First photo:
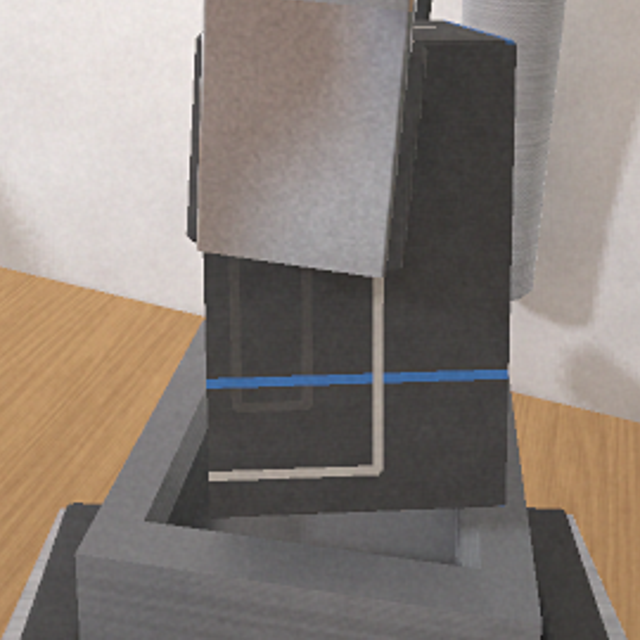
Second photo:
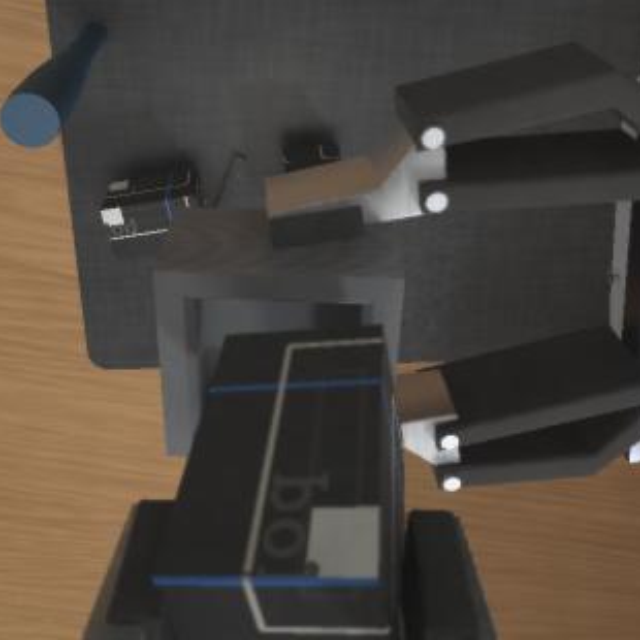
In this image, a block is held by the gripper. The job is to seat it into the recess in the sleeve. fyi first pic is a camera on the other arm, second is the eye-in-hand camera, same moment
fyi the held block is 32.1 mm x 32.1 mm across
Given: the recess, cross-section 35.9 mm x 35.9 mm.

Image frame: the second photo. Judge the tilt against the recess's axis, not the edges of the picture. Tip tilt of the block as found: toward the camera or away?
As found, the tip is tilted 2° toward the camera.
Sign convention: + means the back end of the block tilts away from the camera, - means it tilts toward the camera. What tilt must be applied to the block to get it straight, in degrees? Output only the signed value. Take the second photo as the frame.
-2
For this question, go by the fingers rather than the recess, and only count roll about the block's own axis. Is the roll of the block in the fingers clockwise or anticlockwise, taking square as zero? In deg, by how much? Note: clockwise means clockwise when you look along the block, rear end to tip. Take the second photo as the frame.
anticlockwise, 12°
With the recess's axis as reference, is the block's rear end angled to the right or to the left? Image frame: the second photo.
left
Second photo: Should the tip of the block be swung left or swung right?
It should be swung left.
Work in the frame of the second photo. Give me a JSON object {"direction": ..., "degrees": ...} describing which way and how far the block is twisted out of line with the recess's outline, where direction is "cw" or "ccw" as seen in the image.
{"direction": "ccw", "degrees": 12}
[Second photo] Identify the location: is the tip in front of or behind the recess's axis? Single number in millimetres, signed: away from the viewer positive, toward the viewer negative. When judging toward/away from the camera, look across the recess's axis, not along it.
-3.0
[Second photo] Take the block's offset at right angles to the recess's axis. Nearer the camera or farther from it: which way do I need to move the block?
Farther from it.
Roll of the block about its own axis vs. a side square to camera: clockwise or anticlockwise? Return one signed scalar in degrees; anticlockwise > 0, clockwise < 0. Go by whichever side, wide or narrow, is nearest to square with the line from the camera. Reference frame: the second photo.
16
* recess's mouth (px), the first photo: (329, 433)
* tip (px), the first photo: (345, 431)
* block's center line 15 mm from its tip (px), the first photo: (344, 319)
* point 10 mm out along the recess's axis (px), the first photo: (331, 370)
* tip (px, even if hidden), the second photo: (317, 388)
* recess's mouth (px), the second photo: (277, 373)
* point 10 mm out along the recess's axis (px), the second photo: (275, 407)
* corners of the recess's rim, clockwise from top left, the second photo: (192, 304), (363, 309), (354, 437), (199, 432)
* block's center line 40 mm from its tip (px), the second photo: (293, 575)
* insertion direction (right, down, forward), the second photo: [0.03, -0.40, 0.91]
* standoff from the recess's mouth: 7.2 mm
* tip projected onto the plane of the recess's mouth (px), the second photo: (316, 364)
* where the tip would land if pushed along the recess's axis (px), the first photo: (343, 479)
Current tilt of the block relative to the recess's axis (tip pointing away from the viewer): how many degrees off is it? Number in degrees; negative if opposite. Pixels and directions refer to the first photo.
-6
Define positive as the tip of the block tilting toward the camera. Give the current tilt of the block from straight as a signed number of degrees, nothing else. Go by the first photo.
6
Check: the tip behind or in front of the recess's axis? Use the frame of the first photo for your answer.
in front
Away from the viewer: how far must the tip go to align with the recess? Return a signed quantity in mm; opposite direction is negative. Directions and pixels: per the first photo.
8.9
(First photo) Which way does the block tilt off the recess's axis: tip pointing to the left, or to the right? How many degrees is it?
right, 2°
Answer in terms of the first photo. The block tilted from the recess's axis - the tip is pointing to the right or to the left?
right
